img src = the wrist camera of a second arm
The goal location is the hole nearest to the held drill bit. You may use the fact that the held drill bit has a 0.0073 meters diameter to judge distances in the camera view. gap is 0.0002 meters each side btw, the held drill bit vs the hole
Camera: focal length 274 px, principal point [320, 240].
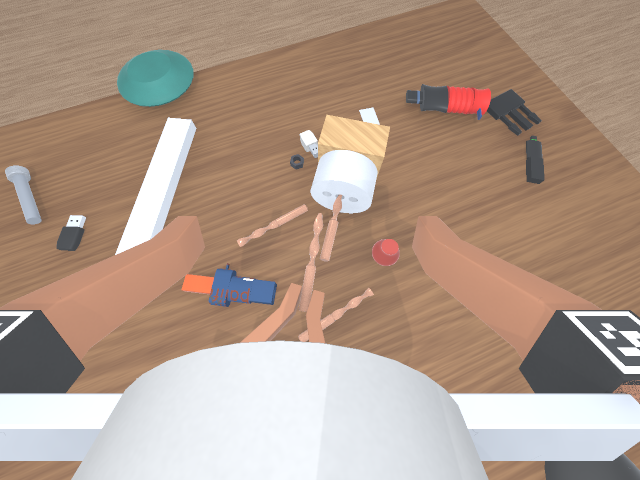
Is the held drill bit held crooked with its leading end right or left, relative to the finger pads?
left
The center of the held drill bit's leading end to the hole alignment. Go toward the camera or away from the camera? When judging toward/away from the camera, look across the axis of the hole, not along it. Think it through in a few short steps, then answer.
Leading end at [320, 214], hole at [326, 194]
Gap along the axis ≈ 21.7 mm
Pushed straight in, it lands at [326, 190]
Its miss has a component of 3.5 px toward the camera
Scale that way ≈ 0.62 px/mm
Offset = 3.5 / 0.62 = 5.6 mm
=> away
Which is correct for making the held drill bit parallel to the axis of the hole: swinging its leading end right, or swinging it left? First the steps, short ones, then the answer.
Leading end at [320, 214]
50 mm back along its center line: [309, 279]
If it were straight, that would be at [303, 277]
The difference has a component of 6.0 px right
At about 1.41 px/mm, that's 6.0 / 1.41 = 4.3 mm
Its back end leans asin(4.3 / 50) = 5° that way, so its leading end points left
=> right
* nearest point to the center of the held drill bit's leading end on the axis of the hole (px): [320, 217]
